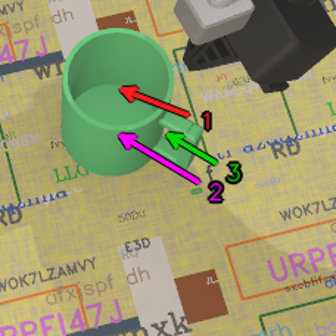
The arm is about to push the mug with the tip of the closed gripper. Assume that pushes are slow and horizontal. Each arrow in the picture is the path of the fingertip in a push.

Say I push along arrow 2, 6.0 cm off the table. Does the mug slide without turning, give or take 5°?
No
